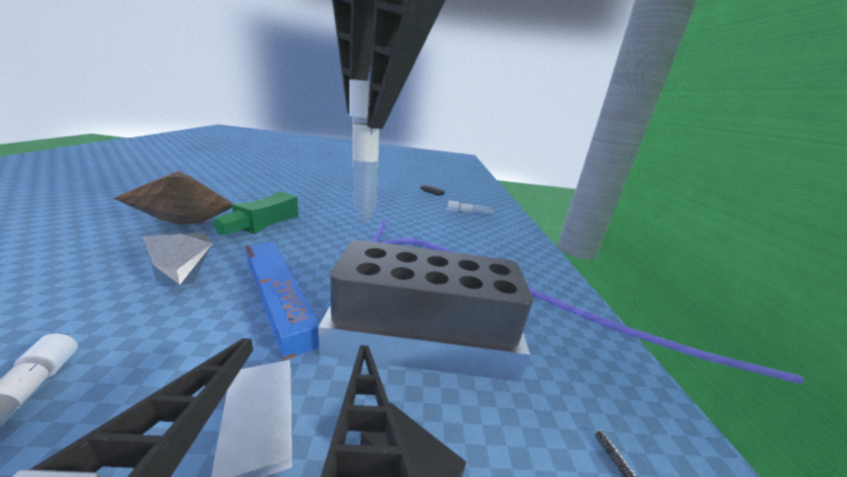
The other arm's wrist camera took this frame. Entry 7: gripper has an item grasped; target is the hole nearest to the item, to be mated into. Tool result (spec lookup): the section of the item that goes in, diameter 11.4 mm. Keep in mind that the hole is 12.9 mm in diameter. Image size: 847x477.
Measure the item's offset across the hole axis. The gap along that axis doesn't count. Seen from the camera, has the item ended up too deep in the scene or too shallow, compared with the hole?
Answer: Too deep
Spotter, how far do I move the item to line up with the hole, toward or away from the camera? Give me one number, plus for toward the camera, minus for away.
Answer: +2.2 mm
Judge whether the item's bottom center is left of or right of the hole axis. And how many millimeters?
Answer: left, 2.7 mm
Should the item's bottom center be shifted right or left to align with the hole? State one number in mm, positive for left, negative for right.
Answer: -2.7
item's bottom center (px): (364, 222)
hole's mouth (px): (368, 268)
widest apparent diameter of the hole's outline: 25 px
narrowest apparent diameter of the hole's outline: 13 px
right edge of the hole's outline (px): (380, 269)
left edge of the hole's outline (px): (356, 268)
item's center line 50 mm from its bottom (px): (366, 114)
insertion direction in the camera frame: [-0.12, 0.90, 0.43]
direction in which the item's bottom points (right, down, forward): [-0.09, 0.92, 0.39]
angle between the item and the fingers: 13°
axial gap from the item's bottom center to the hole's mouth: 25.5 mm
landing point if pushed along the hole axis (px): (363, 266)
